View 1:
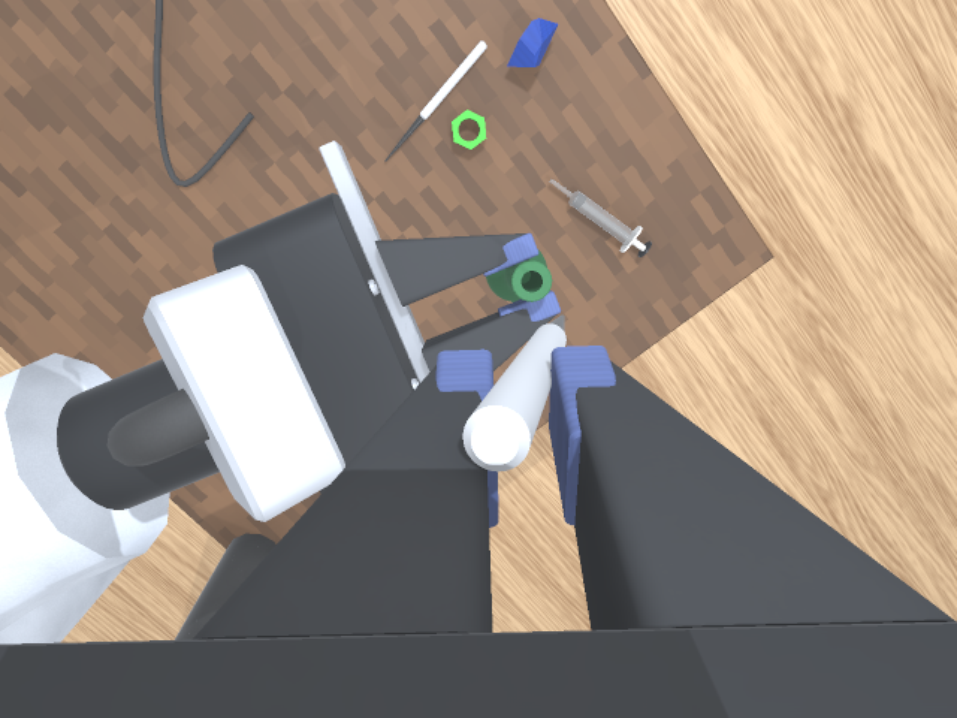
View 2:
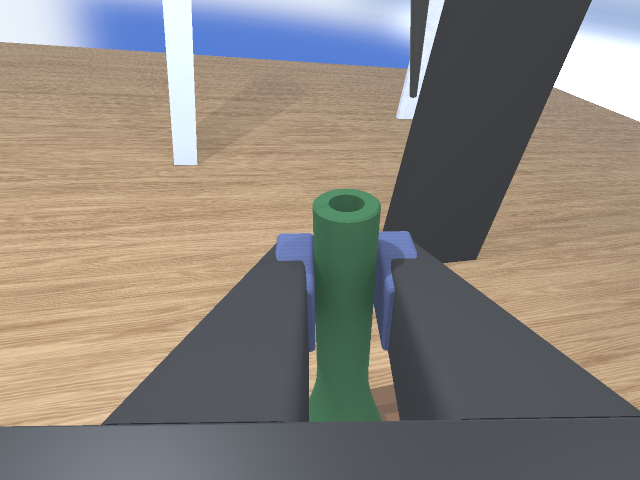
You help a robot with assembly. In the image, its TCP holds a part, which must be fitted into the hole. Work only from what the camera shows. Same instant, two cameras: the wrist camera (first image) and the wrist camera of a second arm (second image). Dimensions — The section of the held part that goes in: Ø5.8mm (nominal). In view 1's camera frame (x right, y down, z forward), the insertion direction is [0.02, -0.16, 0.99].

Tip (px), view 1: [562, 316]
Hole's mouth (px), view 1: [531, 281]
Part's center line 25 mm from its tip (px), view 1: [556, 327]
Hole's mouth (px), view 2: [346, 203]
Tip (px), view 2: [413, 96]
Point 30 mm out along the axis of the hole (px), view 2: [351, 22]
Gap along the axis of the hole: 18 mm
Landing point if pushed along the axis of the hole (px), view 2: [402, 193]
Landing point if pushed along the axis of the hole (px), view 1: [554, 310]

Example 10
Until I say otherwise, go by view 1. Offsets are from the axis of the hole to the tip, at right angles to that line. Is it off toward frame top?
No

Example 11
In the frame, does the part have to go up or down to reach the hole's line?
It has to go up in the frame.

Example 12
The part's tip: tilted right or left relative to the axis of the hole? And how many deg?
11° right

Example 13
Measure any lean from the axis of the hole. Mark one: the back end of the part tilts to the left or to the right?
left

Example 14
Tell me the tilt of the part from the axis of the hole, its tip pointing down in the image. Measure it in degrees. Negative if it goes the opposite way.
0

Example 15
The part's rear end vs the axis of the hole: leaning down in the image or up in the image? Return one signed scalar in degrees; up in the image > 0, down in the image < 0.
0

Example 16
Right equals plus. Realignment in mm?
-7 mm

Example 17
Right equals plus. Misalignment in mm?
7 mm

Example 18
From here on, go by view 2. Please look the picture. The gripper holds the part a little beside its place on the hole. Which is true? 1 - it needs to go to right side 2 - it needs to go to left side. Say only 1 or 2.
2

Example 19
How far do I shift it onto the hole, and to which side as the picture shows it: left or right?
10 mm to the left

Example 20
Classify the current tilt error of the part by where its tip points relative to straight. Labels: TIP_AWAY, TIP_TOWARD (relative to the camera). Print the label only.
TIP_AWAY

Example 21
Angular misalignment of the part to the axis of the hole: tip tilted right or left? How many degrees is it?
3° right
